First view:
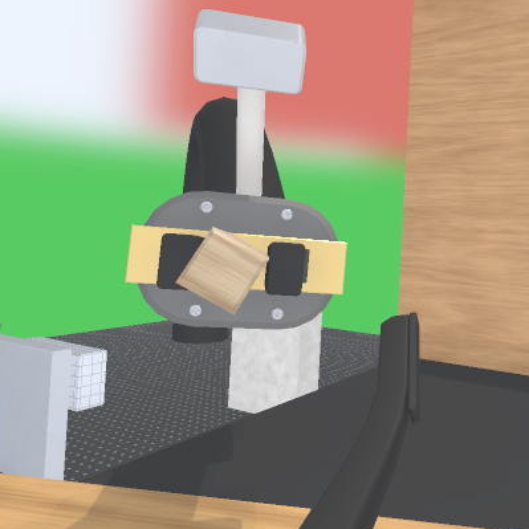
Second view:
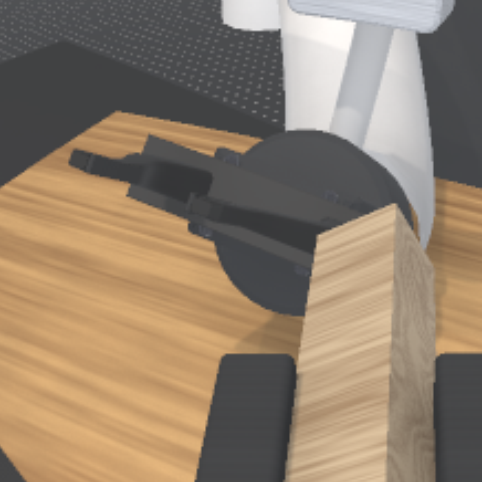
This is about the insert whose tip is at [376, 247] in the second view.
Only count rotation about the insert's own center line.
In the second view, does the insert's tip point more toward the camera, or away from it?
away

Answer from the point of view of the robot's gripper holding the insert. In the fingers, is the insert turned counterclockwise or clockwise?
counterclockwise
